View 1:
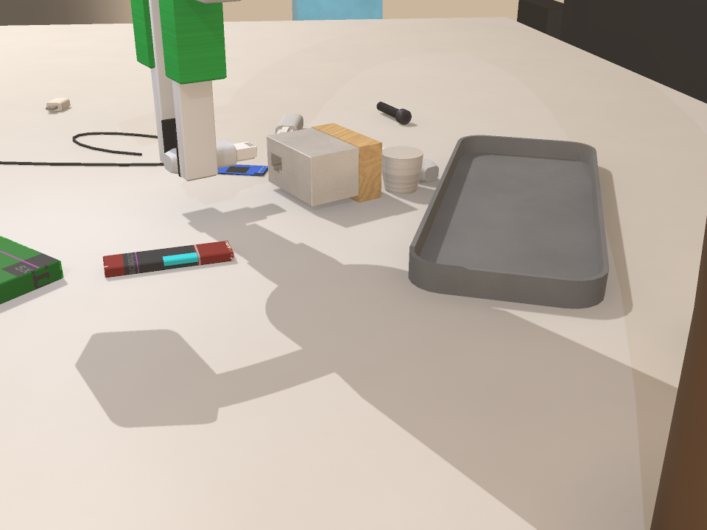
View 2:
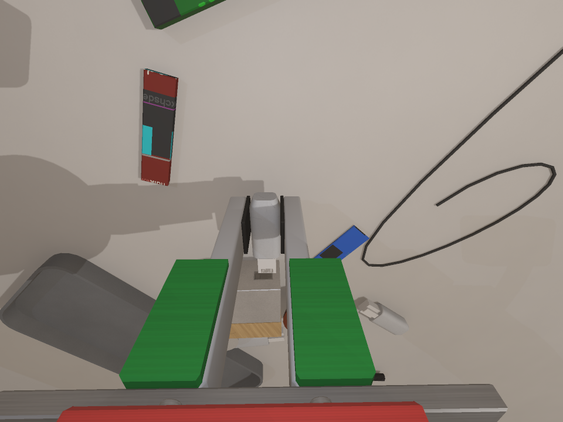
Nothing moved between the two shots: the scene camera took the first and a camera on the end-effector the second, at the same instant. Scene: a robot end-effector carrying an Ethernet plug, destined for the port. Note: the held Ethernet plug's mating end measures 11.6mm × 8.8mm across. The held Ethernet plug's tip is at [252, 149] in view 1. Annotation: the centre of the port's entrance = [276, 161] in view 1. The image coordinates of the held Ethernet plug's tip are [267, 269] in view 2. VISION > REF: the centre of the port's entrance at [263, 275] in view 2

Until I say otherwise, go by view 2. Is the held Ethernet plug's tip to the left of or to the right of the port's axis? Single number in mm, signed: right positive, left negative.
3.0

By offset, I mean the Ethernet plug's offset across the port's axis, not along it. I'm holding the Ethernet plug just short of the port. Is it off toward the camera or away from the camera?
It's off toward the camera.

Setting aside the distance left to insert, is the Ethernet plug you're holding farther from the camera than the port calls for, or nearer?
Nearer

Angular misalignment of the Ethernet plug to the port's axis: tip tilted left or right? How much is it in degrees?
0°

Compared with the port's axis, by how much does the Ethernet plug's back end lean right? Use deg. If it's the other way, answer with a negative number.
0
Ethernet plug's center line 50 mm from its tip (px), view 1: [176, 161]
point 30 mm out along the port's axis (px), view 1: [233, 170]
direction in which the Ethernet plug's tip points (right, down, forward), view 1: [0.82, -0.23, 0.52]
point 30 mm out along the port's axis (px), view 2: [261, 242]
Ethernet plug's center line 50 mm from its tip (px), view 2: [264, 205]
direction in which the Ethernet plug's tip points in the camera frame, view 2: [0.00, 0.85, 0.52]
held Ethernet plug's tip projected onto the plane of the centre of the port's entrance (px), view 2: [267, 285]
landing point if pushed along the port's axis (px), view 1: [273, 145]
